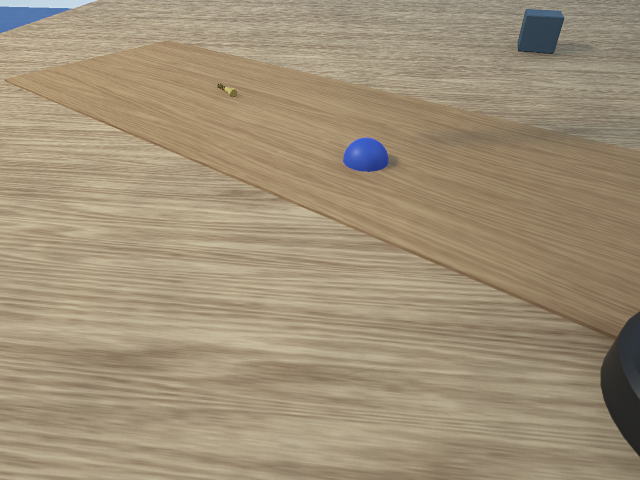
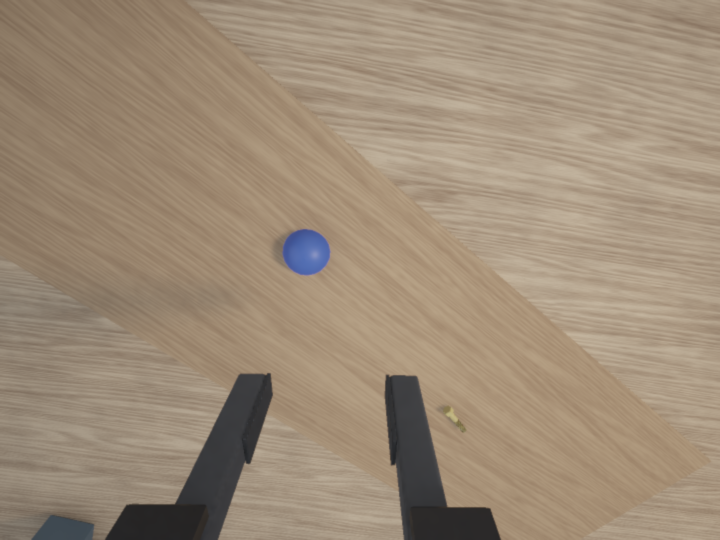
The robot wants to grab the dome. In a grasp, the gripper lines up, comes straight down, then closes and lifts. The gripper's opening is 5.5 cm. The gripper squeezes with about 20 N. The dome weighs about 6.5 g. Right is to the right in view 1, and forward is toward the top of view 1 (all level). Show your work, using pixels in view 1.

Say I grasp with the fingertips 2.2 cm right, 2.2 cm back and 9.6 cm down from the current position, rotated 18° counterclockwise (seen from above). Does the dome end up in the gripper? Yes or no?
Open fingertips: (327, 148) and (393, 138)
Their height above the table: 1.0 cm
Way in: clear.
The fingers overlap it by 0.7 cm from their tips.
They meet a corner or a slope.
That's too steep for friction to hold.
Answer: No
